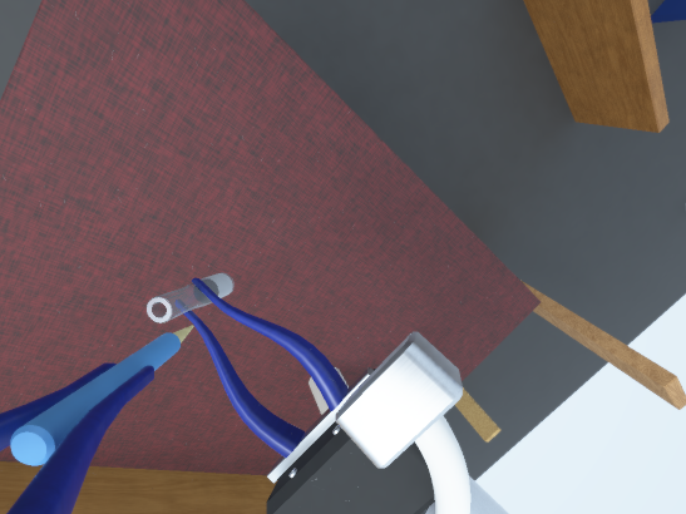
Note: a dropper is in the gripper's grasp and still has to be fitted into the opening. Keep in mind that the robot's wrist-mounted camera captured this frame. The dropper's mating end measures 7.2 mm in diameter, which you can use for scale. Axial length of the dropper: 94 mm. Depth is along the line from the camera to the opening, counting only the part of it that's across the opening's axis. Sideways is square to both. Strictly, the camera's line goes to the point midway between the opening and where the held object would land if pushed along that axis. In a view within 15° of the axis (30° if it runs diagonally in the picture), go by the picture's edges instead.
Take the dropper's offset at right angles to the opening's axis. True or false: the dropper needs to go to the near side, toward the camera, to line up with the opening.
False
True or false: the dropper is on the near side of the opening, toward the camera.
True
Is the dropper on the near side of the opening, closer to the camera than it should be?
Yes
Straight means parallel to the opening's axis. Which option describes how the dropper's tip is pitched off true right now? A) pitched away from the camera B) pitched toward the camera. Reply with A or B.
A
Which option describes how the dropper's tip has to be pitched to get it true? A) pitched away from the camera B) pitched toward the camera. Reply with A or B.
B
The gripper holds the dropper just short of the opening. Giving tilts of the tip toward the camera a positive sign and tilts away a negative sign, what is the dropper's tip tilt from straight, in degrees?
-6°
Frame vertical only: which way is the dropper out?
Toward the bottom
